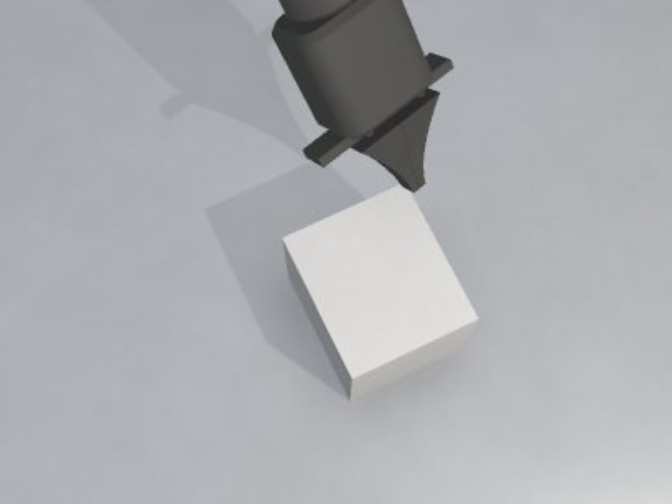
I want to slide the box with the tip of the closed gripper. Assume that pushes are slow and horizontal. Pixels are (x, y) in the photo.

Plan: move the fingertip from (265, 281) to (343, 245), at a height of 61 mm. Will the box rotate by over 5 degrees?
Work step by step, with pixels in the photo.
In the photo, it goes mostly right.
The center of mass is at (376, 296). Projected to the push's height, it's at (378, 284).
The push's line passes above the center of mass.
Pushing right, above the center of mass, turns it clockwise.
Answer: Yes
